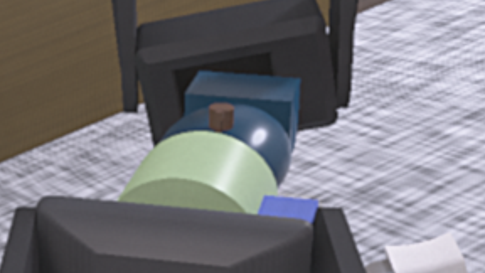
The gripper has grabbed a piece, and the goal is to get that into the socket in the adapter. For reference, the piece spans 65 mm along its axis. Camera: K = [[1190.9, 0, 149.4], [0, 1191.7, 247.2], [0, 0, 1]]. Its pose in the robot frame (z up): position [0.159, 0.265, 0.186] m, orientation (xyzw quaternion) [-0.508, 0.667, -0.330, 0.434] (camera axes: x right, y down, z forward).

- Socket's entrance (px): (227, 92)
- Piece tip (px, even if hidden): (248, 104)
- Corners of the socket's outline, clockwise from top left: (174, 72), (270, 54), (279, 113), (185, 130)
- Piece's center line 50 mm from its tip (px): (187, 232)
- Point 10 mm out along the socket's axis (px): (230, 115)
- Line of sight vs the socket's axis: 20.7 deg
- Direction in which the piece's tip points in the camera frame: [0.22, -0.41, 0.88]
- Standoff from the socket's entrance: 11.1 mm
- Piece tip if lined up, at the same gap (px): (231, 117)
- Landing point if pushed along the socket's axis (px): (244, 80)

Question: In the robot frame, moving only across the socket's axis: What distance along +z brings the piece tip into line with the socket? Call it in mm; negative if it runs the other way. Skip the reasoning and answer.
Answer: -1.4

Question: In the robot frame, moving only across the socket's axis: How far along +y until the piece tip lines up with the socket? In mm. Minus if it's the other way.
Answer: 3.1

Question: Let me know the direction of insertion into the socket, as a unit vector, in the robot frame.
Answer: [0.99, -0.12, 0.05]

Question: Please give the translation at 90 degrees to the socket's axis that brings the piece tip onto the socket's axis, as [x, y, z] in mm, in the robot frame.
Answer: [0.5, 3.1, -1.4]

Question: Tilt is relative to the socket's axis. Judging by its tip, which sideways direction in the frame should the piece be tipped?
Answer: Left

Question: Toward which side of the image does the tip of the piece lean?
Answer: Right

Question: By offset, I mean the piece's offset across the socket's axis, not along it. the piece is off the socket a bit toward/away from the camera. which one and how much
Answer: toward, 1.6 mm

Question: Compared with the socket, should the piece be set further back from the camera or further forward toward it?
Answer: Further back

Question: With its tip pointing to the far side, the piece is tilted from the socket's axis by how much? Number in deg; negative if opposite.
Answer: 5.4

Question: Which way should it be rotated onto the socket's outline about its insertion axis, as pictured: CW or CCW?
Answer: CCW

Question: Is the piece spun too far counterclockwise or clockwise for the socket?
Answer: Clockwise
